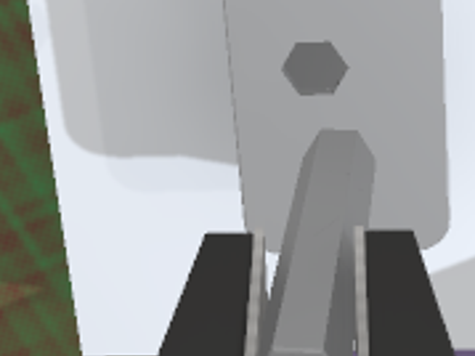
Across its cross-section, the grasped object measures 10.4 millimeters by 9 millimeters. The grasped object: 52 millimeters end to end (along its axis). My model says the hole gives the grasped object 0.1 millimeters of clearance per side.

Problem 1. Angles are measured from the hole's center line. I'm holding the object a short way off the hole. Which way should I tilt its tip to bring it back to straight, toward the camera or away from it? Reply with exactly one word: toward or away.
toward
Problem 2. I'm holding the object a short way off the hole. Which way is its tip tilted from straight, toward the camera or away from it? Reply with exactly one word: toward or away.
away
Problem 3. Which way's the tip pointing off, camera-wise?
Away from the camera.
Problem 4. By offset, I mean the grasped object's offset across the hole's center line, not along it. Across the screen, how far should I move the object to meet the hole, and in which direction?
4.7 mm to the left
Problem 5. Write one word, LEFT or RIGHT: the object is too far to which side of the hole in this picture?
RIGHT
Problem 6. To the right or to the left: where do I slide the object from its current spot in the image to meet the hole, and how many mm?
To the left, 4.7 mm
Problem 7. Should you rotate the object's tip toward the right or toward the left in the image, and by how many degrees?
Toward the left, 3°
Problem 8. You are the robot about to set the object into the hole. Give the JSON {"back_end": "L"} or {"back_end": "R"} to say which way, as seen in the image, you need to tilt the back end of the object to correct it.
{"back_end": "R"}
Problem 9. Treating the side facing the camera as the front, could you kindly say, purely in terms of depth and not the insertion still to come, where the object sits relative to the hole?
Behind it
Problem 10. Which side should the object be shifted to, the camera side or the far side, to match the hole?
The camera side, 3.0 mm.
